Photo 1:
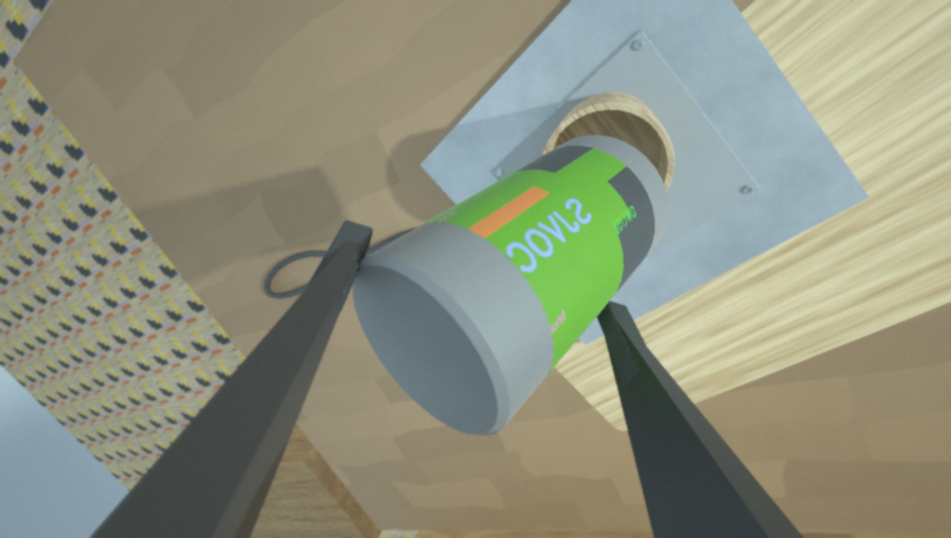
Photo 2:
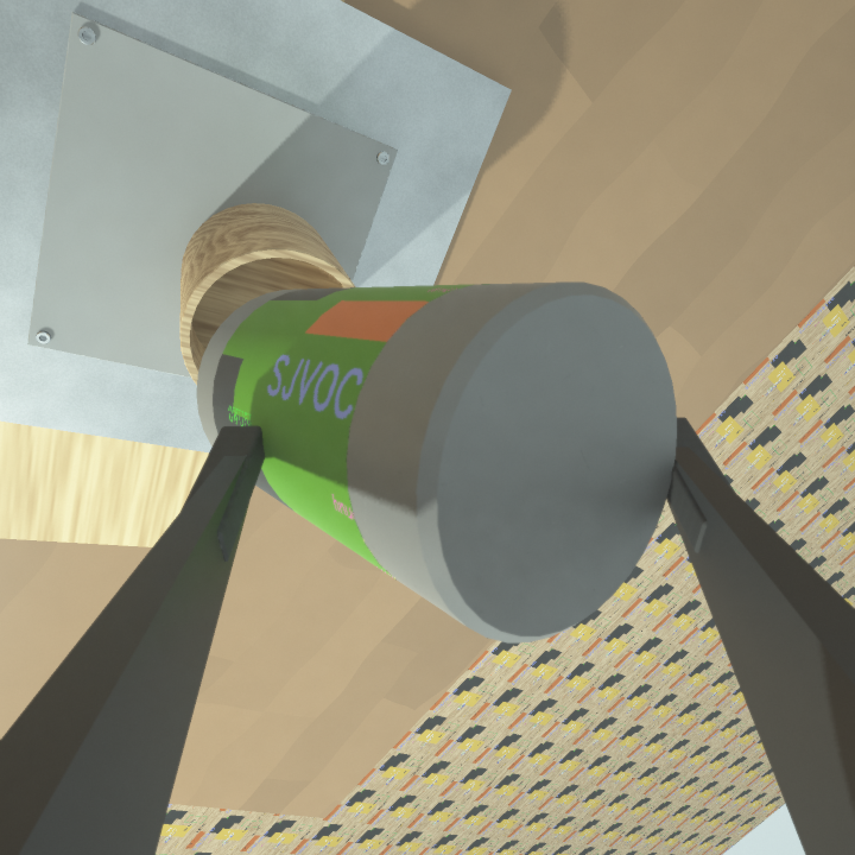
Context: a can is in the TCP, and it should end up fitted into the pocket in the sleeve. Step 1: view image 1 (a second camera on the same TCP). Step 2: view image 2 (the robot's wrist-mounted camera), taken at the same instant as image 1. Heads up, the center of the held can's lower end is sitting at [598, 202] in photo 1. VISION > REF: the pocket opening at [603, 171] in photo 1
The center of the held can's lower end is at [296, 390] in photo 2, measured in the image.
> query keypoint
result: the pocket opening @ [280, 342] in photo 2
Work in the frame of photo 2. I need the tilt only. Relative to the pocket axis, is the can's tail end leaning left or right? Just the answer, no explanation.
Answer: right
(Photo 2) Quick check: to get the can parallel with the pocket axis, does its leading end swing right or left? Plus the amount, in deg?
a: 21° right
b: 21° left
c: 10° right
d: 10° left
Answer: a
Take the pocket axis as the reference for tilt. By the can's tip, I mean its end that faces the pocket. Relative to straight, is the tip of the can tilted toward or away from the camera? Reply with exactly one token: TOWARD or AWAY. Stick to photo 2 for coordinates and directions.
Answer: AWAY
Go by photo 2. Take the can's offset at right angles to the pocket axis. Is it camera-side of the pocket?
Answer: Yes.
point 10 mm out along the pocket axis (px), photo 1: [603, 176]
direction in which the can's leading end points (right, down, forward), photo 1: [0.64, -0.48, 0.60]
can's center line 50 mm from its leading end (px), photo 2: [383, 415]
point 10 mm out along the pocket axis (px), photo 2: [284, 353]
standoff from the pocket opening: 4.39 cm
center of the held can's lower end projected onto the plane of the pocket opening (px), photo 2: [278, 334]
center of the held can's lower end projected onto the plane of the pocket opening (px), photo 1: [601, 177]
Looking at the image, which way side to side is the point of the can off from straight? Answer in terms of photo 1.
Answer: Right
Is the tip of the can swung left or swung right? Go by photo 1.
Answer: It's swung right.
